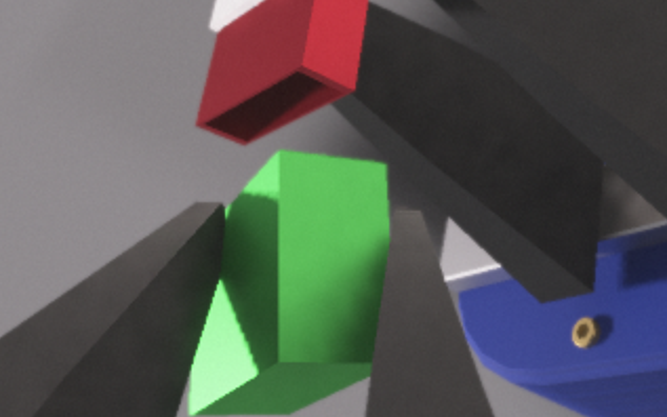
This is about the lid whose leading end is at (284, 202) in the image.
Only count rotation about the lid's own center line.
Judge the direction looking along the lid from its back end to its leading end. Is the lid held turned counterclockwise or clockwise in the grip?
clockwise
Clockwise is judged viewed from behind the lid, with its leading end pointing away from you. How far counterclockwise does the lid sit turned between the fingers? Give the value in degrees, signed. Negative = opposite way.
-27
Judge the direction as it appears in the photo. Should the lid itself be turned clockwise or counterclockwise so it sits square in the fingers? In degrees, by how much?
counterclockwise, 27°
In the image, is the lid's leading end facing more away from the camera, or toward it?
away
